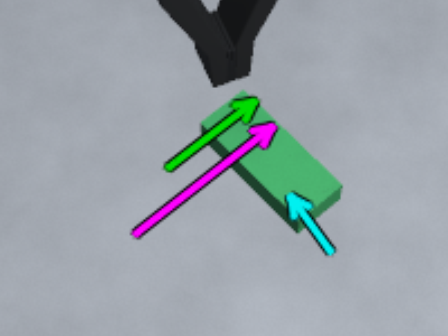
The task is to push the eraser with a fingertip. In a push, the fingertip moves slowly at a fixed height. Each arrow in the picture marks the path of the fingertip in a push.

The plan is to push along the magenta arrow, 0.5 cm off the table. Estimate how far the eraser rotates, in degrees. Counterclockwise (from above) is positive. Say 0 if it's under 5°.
-45
